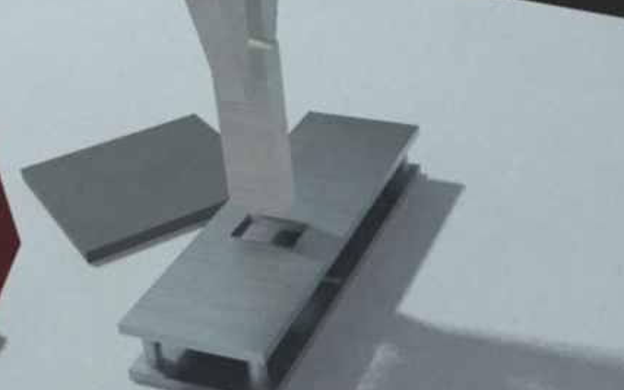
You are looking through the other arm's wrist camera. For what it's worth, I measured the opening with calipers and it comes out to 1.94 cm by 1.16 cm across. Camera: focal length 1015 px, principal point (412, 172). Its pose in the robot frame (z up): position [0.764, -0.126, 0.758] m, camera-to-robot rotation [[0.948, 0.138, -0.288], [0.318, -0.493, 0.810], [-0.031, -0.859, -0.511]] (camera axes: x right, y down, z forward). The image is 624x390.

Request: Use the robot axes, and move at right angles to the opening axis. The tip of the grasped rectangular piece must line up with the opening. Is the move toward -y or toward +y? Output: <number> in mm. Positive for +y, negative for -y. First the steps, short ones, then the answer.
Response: Move to the right ≈ 1.2 mm, along [0.87, 0.49, 0.00]
Move away from the viewer ≈ -3.2 mm, along [-0.49, 0.87, 0.00]
y: 1.2 × 0.49 + -3.2 × 0.87 = -2.2 mm
Final answer: -2.2
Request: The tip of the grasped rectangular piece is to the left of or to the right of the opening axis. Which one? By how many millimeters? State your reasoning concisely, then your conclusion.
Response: Leading end at (263, 205), opening at (270, 229)
Gap along the axis ≈ 6.8 mm
Pushed straight in, it lands at (265, 224)
Its miss has a component of 4.2 px to the left
Scale that way ≈ 3.33 px/mm
Offset = 4.2 / 3.33 = 1.3 mm
Final answer: left, 1.3 mm
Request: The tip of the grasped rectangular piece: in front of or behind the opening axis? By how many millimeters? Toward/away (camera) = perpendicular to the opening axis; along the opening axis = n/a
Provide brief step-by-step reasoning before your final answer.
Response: Leading end at (263, 205), opening at (270, 229)
Gap along the axis ≈ 6.8 mm
Pushed straight in, it lands at (265, 224)
Its miss has a component of 5.7 px away from the viewer
Scale that way ≈ 1.8 px/mm
Offset = 5.7 / 1.8 = 3.2 mm
Final answer: behind, 3.2 mm
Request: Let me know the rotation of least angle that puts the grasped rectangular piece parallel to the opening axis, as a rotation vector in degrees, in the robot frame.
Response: [0, 0, 0]
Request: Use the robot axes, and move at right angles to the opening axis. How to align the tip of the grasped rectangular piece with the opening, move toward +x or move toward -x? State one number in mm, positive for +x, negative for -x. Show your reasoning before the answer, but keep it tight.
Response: Move to the right ≈ 1.2 mm, along [0.87, 0.49, 0.00]
Move away from the viewer ≈ -3.2 mm, along [-0.49, 0.87, 0.00]
x: 1.2 × 0.87 + -3.2 × -0.49 = 2.6 mm
Final answer: 2.6
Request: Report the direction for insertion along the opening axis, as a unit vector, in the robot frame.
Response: [0.00, 0.00, -1.00]
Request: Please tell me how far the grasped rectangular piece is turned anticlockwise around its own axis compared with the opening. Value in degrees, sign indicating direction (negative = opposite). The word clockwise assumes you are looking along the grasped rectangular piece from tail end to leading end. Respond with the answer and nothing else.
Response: 0
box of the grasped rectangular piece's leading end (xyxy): [231, 193, 295, 217]
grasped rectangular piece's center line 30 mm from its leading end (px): (252, 117)
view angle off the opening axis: 57 deg
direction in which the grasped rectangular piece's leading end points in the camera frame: [0.03, 0.86, 0.51]
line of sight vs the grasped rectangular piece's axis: 58 deg
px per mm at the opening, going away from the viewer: 1.8
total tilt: 0 deg
